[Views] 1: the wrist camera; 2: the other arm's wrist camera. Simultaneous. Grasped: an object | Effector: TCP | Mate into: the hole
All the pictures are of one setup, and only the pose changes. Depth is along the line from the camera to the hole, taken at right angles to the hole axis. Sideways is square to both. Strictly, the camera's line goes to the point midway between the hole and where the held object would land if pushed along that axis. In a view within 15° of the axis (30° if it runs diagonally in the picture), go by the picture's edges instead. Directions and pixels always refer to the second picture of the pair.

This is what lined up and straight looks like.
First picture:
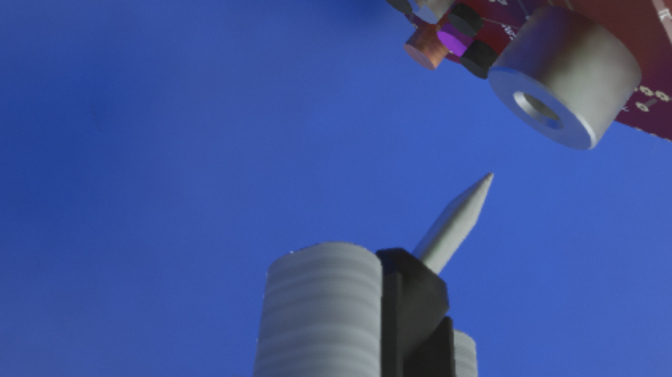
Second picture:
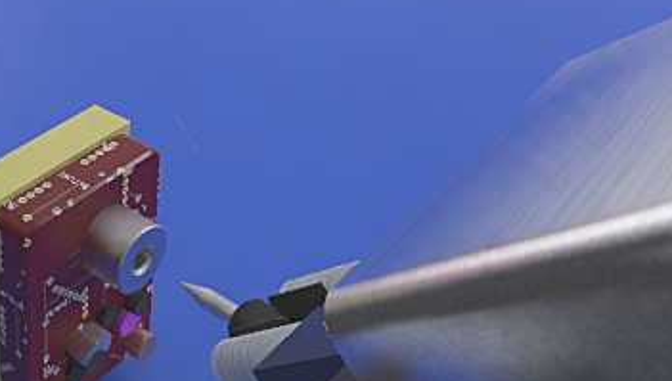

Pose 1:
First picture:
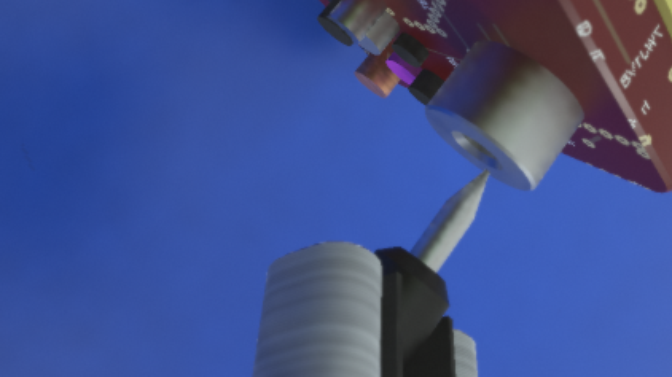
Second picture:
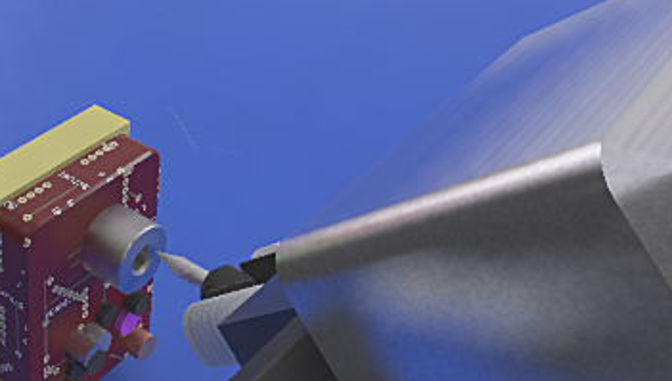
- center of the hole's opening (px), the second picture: [143, 260]
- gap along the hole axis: 0.6 mm
